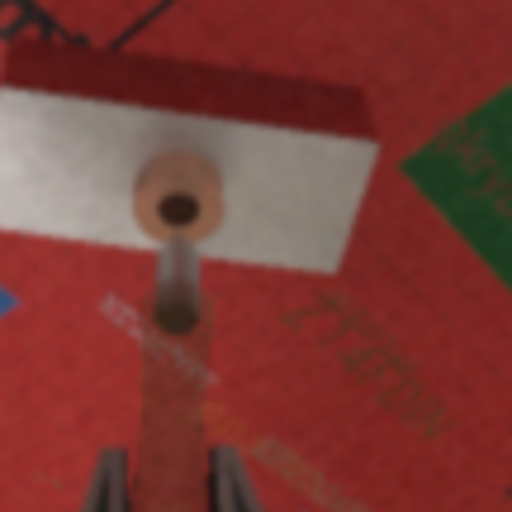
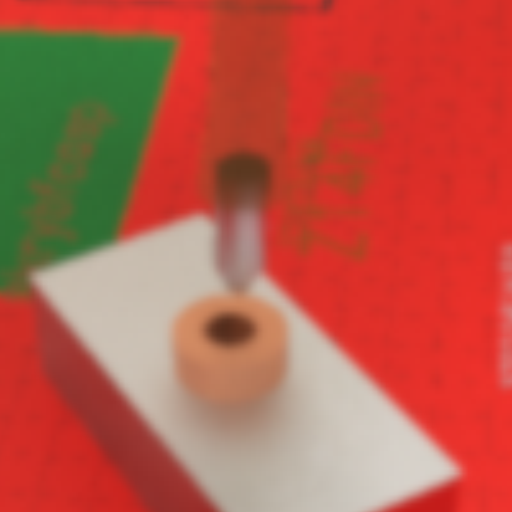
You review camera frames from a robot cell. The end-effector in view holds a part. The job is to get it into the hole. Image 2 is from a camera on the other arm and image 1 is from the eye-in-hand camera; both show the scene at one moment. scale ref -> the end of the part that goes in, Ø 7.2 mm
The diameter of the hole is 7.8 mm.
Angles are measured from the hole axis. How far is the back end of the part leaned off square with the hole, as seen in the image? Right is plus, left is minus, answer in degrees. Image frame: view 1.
-2°

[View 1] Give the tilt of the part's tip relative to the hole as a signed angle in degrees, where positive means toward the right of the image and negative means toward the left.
+2°
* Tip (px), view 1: [179, 240]
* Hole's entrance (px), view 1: [178, 210]
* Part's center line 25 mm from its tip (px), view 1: [175, 344]
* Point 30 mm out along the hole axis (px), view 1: [181, 324]
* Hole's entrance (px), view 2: [230, 329]
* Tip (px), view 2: [237, 286]
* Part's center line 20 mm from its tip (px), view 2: [244, 164]
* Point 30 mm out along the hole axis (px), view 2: [227, 148]
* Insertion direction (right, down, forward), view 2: [0.05, 0.72, 0.69]
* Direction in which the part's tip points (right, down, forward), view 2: [0.00, 0.72, 0.70]
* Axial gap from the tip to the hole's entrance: 6.9 mm
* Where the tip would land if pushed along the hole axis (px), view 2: [238, 325]
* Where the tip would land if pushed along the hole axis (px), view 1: [178, 216]
